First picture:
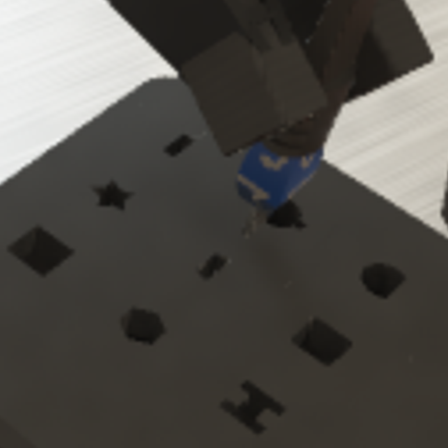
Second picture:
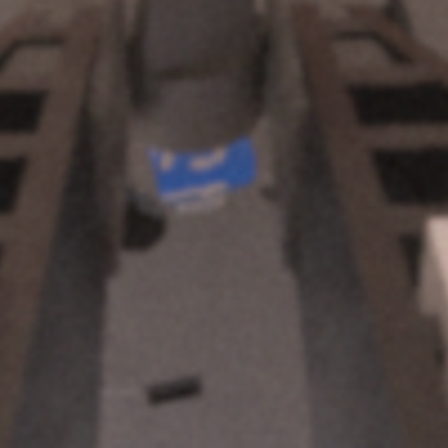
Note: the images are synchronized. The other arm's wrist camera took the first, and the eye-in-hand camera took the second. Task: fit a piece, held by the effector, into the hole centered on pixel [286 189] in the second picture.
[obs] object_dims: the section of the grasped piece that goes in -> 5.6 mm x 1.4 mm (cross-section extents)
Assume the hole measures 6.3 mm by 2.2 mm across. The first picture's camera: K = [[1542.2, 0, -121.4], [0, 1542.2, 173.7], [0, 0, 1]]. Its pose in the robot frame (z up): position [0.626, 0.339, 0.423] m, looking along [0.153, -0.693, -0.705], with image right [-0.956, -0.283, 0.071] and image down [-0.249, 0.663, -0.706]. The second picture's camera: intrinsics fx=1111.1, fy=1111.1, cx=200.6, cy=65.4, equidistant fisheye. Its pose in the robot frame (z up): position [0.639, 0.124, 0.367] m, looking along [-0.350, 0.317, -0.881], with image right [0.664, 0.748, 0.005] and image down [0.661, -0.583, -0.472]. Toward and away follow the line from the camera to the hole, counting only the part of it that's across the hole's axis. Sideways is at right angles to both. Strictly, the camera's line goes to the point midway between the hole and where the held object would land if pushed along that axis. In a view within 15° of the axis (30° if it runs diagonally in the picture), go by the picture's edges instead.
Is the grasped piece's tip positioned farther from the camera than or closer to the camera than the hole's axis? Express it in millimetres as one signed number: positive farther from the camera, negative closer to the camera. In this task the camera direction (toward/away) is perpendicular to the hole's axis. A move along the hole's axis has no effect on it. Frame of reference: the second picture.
-3.7
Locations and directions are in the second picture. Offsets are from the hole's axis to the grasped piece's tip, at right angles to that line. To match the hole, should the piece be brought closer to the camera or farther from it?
Farther
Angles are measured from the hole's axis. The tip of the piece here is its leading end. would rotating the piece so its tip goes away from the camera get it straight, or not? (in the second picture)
yes
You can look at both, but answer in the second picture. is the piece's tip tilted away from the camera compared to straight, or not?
no
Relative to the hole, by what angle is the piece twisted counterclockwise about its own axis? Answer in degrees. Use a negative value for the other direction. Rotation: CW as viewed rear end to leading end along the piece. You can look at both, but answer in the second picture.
0
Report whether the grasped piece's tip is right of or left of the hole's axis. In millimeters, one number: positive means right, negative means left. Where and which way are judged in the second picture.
-9.8
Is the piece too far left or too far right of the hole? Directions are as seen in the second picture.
left
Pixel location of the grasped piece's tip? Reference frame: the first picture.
(252, 227)
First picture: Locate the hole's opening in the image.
(212, 265)
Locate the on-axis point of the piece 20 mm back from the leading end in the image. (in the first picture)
(290, 141)
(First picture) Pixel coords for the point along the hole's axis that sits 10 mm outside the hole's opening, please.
(227, 222)
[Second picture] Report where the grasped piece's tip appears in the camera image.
(200, 204)
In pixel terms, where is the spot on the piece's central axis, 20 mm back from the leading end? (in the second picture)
(198, 122)
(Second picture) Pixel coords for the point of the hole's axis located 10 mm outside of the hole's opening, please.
(293, 155)
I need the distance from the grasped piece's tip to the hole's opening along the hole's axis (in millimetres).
1.4
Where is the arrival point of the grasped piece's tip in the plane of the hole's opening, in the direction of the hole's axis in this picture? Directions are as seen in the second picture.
(200, 209)
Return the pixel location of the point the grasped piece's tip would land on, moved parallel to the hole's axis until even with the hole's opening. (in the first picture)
(250, 233)
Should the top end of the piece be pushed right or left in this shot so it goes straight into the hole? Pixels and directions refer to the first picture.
Left.
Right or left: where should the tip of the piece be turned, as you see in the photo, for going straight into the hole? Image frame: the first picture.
right
